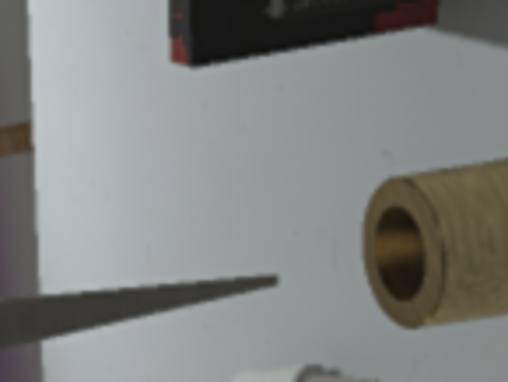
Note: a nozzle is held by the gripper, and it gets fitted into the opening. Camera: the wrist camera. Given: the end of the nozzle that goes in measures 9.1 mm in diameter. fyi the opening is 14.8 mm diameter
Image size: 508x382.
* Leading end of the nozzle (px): (276,279)
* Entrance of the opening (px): (398,254)
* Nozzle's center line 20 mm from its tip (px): (144,301)
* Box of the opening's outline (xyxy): [374, 205, 425, 301]
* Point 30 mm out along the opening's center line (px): (197,285)
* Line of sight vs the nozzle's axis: 70°
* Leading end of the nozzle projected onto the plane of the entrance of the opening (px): (404,260)
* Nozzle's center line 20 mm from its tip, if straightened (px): (143,300)
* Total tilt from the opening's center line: 0°
